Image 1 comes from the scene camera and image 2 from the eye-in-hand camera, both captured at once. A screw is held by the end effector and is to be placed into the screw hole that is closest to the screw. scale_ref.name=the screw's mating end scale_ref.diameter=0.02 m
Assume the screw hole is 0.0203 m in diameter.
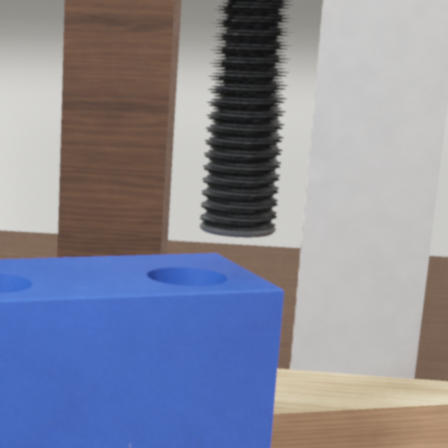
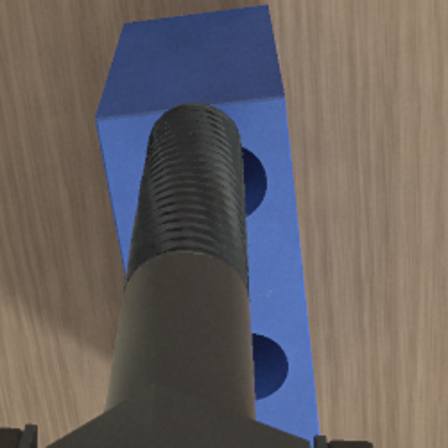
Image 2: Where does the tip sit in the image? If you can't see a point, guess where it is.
x=194, y=144

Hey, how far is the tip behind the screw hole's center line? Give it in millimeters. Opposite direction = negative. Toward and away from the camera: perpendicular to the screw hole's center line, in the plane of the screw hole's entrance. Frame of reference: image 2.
-13.8

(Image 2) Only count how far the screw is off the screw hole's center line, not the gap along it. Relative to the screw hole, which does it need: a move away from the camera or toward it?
away

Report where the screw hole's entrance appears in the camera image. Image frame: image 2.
x=222, y=183

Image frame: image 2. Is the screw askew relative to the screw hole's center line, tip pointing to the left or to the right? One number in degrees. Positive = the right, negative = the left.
0

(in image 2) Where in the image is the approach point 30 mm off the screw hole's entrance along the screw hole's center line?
x=222, y=248

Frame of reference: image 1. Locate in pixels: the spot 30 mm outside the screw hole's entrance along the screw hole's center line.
x=194, y=156

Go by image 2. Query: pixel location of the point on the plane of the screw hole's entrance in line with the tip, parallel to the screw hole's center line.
x=195, y=126

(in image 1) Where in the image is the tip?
x=237, y=230

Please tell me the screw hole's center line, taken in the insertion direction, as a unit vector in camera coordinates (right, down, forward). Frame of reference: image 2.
[0.03, -0.42, 0.91]

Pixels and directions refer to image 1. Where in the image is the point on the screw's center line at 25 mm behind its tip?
x=244, y=132

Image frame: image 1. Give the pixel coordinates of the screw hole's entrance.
x=186, y=276

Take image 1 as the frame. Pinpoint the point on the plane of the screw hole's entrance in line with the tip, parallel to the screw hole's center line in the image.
x=234, y=270

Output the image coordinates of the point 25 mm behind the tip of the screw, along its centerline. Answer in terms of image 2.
x=191, y=196

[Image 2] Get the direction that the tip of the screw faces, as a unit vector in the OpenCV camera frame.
[0.03, -0.42, 0.91]

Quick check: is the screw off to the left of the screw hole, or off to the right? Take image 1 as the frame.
It's off to the right.

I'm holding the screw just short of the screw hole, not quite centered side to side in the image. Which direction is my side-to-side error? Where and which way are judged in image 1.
Rightward.

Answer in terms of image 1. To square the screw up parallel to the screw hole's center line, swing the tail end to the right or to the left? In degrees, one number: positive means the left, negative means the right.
0
